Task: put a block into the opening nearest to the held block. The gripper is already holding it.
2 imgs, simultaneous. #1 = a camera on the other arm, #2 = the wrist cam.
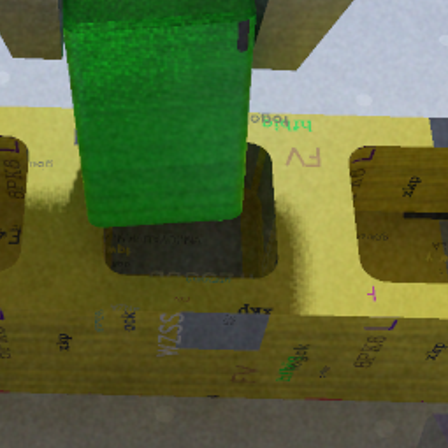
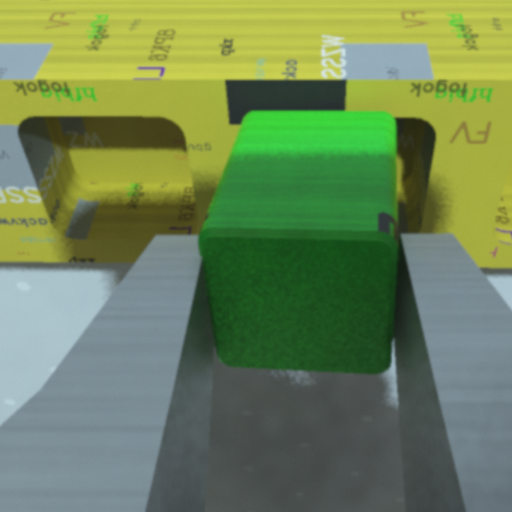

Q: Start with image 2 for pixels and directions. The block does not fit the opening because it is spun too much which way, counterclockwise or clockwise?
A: counterclockwise
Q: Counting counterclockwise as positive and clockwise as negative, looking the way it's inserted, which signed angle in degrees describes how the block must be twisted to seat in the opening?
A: -3°
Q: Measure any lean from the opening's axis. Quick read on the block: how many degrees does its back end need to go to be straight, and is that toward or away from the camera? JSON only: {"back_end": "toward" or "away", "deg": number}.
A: {"back_end": "away", "deg": 8}
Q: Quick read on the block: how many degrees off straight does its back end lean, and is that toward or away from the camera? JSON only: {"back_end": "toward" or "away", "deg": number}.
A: {"back_end": "toward", "deg": 8}
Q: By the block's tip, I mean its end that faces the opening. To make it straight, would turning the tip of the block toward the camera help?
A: Yes
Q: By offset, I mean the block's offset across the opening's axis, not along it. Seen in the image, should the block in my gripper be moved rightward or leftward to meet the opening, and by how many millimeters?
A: Rightward, 5 mm
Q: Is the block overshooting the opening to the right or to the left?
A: left
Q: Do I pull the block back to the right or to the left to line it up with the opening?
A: right
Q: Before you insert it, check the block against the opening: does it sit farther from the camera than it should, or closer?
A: Closer
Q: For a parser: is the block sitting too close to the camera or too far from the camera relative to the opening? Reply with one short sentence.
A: It is too close to the camera.
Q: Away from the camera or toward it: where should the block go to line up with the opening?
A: Away from it
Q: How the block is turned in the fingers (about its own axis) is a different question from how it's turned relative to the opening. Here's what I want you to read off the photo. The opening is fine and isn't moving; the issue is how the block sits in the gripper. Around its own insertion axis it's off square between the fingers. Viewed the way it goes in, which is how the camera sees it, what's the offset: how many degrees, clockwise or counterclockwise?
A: 2 degrees counterclockwise
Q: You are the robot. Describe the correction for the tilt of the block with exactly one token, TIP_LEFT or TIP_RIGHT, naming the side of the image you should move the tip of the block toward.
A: TIP_LEFT
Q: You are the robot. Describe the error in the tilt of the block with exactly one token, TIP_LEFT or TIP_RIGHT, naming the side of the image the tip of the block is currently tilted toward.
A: TIP_RIGHT
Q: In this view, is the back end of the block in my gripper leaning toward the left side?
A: Yes
